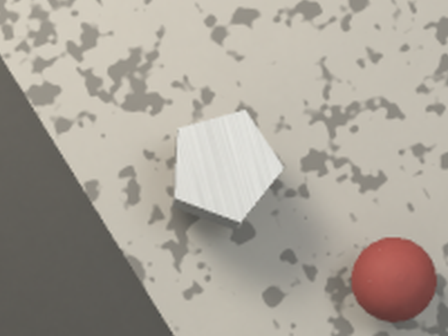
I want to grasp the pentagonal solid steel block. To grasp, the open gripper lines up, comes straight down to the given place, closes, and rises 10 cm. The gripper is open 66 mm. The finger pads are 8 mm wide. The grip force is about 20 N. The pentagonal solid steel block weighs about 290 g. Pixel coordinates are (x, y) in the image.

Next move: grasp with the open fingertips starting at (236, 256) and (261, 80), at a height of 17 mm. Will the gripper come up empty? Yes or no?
No
